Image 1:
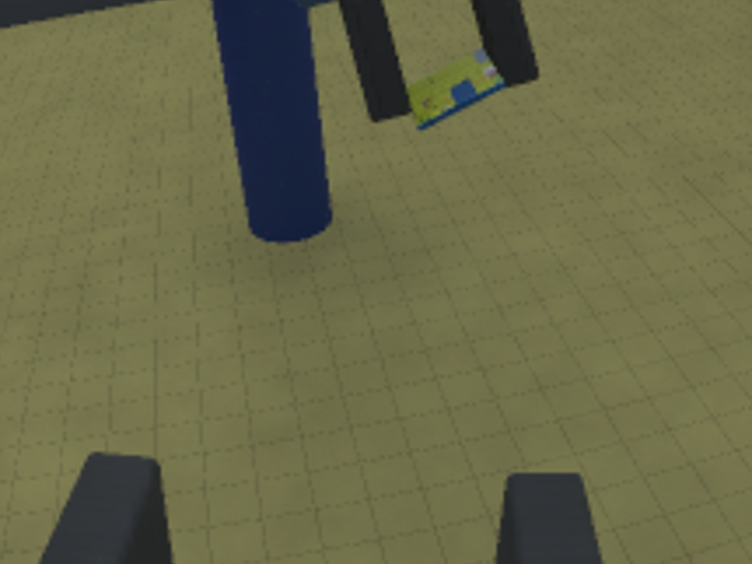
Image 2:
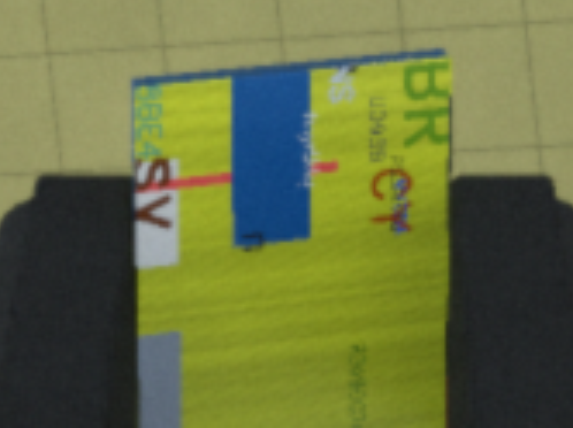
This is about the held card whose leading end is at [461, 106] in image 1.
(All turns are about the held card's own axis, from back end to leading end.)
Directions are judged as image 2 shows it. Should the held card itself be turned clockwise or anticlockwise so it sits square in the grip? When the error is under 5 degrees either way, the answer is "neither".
clockwise

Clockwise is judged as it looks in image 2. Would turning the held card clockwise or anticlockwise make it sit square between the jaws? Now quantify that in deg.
14 degrees clockwise

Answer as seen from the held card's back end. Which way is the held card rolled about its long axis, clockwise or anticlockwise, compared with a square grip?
clockwise

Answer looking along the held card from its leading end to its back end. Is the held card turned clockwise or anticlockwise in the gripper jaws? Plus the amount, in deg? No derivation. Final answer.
14 degrees anticlockwise

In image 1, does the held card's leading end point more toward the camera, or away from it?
toward

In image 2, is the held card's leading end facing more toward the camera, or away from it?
toward
